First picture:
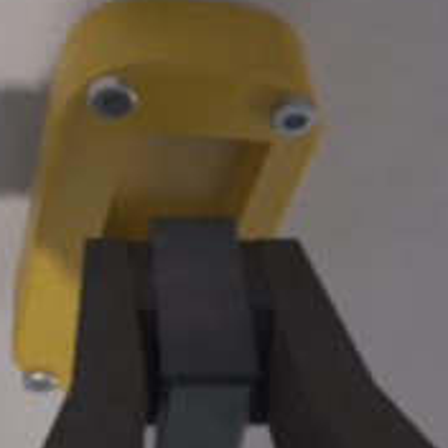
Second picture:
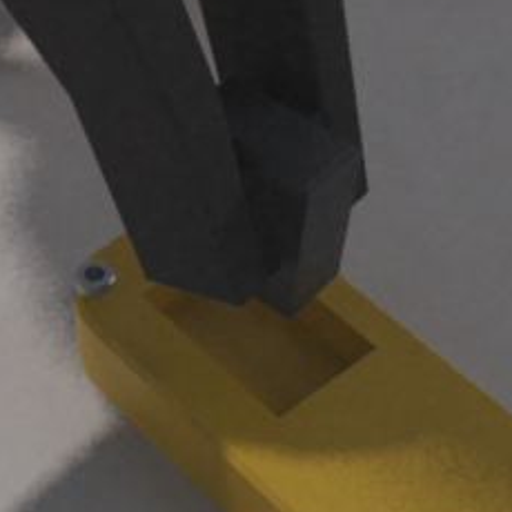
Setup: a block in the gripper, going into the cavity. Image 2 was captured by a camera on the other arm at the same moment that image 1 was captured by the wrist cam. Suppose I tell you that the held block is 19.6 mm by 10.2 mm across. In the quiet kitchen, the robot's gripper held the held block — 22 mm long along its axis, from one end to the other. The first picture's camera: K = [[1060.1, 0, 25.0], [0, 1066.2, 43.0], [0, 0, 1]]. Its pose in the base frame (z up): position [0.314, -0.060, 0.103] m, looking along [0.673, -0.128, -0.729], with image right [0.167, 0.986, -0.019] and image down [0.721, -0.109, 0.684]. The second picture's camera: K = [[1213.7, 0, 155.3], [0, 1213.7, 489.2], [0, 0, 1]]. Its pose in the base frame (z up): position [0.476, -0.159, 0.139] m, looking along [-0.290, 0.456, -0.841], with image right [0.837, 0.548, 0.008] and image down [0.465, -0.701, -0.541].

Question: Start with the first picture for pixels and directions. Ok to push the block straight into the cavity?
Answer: No. Twist the block 9 degrees clockwise, as seen from its back end. Then slide it straight in.
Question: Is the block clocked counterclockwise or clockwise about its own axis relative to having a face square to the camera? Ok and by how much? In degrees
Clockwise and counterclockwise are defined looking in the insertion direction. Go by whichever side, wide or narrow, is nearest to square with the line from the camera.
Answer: clockwise, 8 degrees
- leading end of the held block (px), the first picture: (185, 258)
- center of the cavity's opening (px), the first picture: (178, 203)
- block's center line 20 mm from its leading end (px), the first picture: (201, 406)
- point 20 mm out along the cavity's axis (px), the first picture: (192, 335)
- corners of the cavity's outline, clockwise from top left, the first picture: (131, 128), (272, 142), (219, 269), (94, 258)
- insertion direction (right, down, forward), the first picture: [0.02, -0.68, 0.73]
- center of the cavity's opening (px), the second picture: (257, 320)
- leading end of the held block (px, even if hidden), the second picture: (253, 263)
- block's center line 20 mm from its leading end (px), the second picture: (266, 143)
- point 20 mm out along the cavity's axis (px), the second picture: (270, 213)
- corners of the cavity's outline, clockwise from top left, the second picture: (141, 294), (238, 233), (377, 347), (278, 418)
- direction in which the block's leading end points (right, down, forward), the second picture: [-0.01, 0.54, 0.84]
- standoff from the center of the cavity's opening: 10.0 mm
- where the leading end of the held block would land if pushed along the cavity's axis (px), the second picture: (247, 315)
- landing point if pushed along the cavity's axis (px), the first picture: (178, 196)
